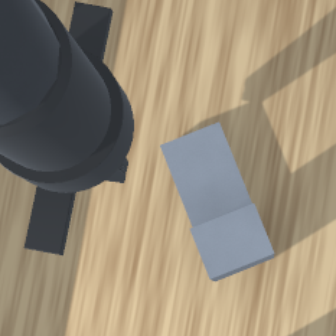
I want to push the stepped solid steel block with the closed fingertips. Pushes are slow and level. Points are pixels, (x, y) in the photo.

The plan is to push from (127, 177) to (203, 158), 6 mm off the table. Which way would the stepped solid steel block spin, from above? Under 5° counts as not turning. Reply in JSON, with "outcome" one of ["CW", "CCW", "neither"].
{"outcome": "CW"}

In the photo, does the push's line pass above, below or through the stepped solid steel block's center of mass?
Above it

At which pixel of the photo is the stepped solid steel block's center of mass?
(224, 221)

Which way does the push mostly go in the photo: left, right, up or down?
right
